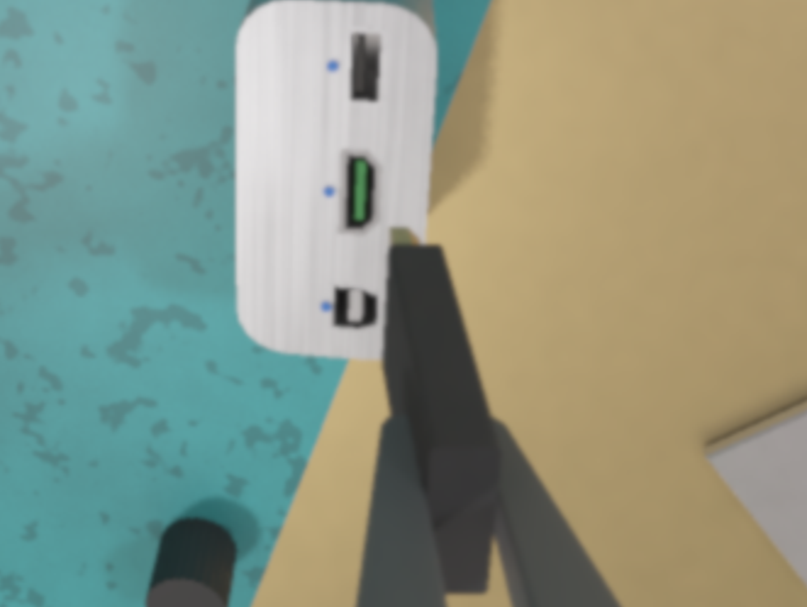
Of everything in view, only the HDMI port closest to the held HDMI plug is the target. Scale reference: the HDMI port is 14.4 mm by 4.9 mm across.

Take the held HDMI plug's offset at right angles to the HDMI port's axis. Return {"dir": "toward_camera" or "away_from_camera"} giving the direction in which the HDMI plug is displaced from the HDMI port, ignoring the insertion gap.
{"dir": "toward_camera"}

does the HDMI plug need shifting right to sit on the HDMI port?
no

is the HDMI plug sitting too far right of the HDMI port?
yes

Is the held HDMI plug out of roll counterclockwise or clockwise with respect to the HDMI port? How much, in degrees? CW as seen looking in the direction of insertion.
0°

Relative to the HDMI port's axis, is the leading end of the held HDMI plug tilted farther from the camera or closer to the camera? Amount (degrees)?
0°

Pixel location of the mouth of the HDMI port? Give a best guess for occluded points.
(360, 193)

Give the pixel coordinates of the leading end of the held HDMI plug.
(402, 267)

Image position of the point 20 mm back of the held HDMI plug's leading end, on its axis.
(423, 359)

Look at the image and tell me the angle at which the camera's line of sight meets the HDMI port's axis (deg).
32

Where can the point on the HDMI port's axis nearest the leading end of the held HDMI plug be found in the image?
(354, 289)

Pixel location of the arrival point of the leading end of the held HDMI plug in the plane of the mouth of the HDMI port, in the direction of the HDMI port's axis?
(402, 172)

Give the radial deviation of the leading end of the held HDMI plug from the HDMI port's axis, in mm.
8
